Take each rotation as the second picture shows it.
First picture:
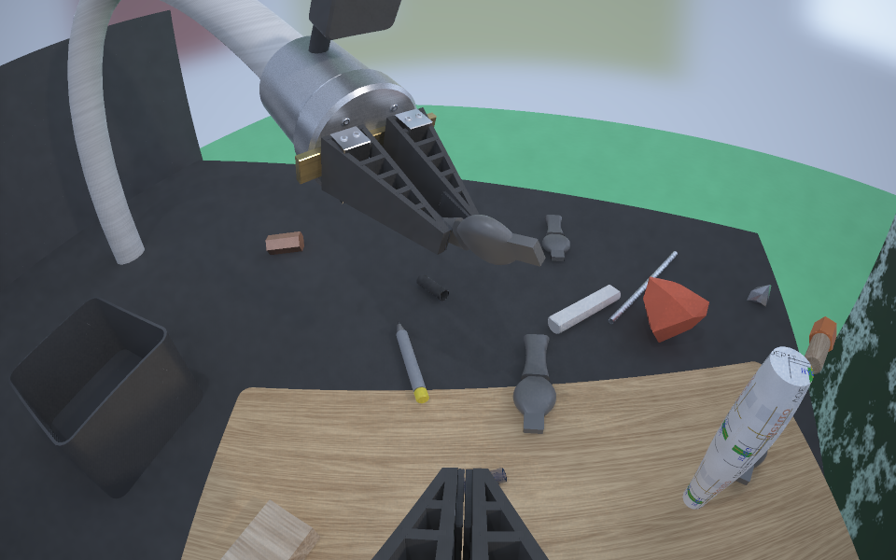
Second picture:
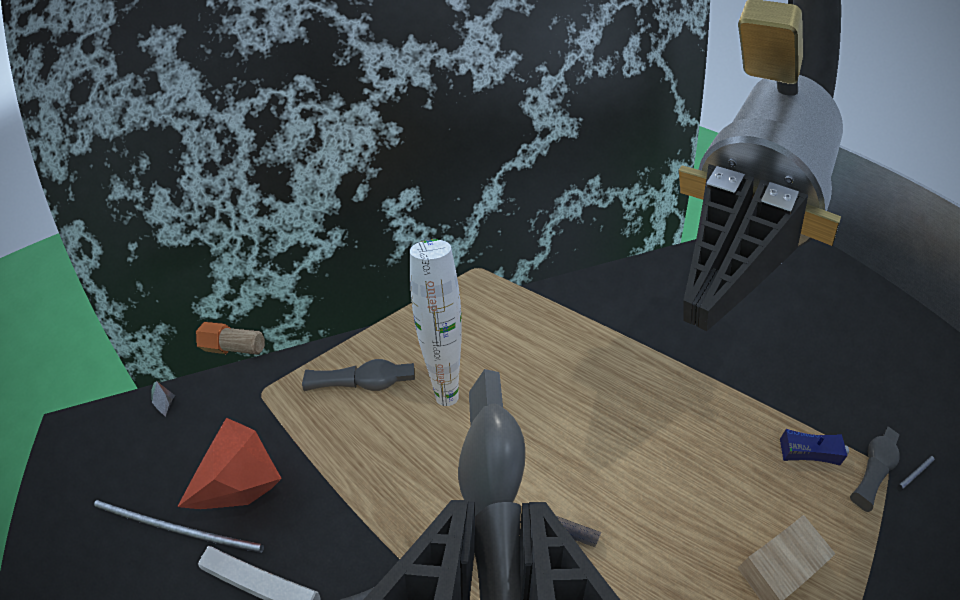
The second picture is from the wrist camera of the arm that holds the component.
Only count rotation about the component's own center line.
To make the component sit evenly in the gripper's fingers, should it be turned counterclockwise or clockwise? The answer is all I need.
counterclockwise
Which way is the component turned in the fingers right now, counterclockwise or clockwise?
clockwise
